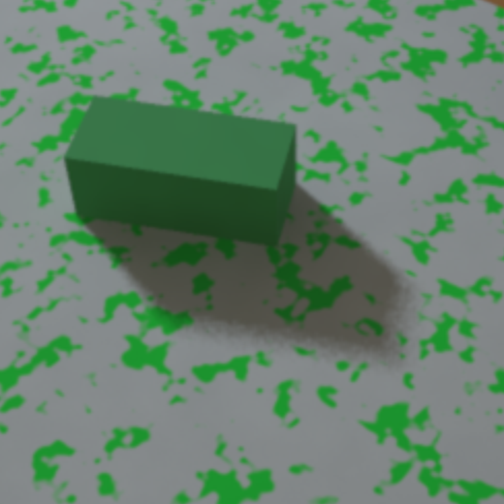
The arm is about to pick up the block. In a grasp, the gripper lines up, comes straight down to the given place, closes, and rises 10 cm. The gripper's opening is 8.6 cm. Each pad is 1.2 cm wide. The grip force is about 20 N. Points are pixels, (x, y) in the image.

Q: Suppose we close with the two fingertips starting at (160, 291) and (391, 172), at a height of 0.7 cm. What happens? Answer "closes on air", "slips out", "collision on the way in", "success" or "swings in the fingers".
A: slips out
